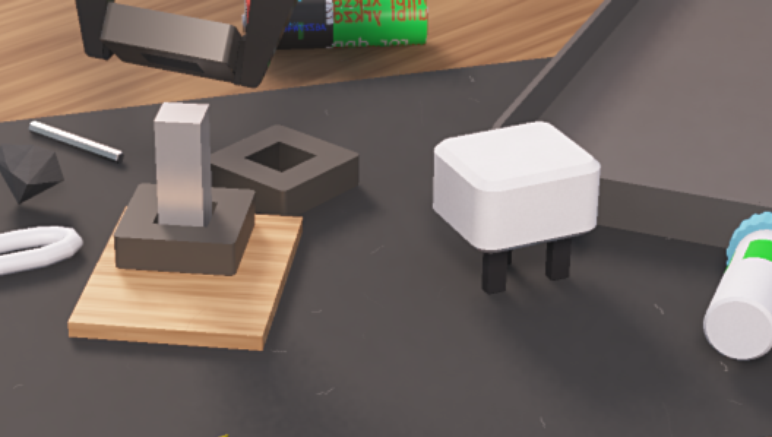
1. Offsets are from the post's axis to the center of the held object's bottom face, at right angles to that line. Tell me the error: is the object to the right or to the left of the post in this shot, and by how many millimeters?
To the left, 2.2 millimeters
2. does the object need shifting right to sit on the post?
yes
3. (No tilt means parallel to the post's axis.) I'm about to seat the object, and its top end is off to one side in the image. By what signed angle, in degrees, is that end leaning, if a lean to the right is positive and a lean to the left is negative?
14°
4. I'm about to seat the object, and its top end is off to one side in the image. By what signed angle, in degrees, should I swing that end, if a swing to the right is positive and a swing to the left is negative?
-14°
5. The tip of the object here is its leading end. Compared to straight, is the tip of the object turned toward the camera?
Yes
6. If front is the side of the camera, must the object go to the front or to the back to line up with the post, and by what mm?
To the back, 9.2 mm.
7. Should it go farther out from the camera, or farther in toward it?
Farther out from the camera, 9.2 mm.
